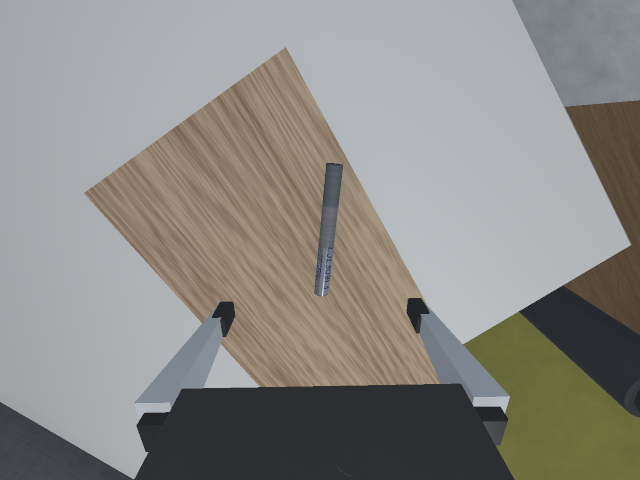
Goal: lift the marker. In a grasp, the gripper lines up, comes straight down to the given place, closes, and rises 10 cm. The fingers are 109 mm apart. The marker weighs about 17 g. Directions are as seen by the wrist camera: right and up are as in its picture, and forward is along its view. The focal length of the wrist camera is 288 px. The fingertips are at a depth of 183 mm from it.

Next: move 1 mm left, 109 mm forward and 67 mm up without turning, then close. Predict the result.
It's held firmly, and lifts cleanly.
